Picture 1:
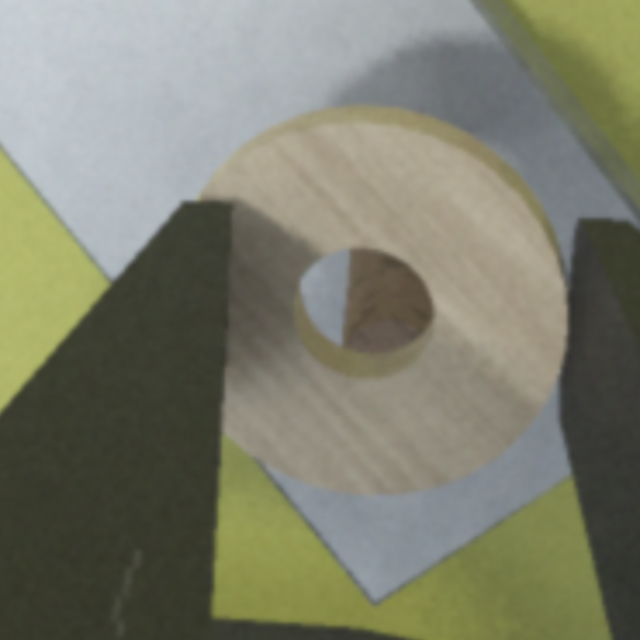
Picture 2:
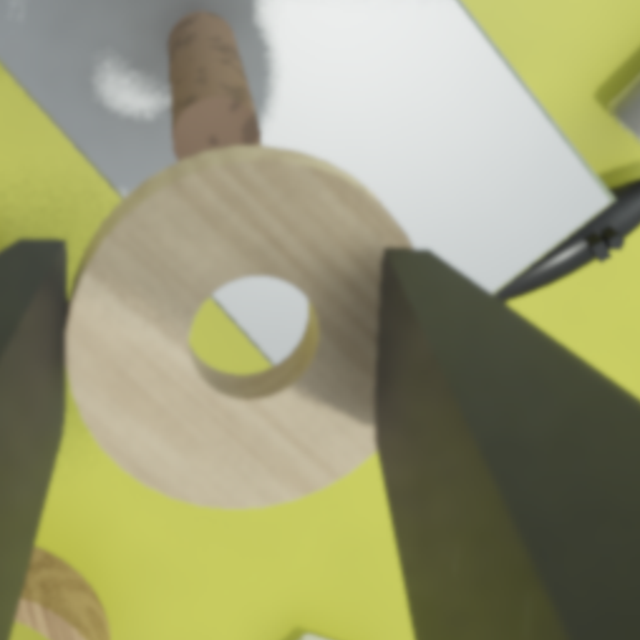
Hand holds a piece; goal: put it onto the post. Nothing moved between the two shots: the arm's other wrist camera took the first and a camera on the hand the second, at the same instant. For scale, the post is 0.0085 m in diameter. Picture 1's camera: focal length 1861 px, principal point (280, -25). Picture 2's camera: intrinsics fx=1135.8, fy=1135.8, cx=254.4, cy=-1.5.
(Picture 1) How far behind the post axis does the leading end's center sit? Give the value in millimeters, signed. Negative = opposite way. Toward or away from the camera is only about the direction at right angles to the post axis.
-11.7

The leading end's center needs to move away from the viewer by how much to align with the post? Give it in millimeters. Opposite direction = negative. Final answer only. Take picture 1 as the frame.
+11.7

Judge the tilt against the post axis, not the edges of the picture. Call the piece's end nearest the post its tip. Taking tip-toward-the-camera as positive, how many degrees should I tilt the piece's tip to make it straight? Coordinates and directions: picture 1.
-2 degrees

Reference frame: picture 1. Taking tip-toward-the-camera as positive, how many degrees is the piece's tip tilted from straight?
2 degrees

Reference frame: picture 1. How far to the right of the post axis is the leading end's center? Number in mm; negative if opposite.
-1.9

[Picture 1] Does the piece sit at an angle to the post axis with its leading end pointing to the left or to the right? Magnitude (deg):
4° right

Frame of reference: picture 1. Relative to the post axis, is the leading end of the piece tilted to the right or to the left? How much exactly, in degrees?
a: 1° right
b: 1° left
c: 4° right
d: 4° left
c
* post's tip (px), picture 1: (389, 367)
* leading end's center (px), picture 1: (369, 290)
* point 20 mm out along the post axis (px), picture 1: (386, 479)
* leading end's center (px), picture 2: (246, 315)
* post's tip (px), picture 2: (217, 140)
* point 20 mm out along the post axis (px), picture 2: (231, 225)
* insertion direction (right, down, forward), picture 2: [-0.09, -0.20, 0.98]
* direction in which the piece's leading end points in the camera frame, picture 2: [-0.16, -0.17, 0.97]
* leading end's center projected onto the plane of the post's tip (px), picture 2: (236, 256)
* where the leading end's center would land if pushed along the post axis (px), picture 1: (372, 236)

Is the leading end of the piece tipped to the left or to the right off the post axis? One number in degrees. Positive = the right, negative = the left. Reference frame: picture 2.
-5

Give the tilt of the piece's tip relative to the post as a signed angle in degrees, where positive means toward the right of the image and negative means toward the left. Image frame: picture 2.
-5°
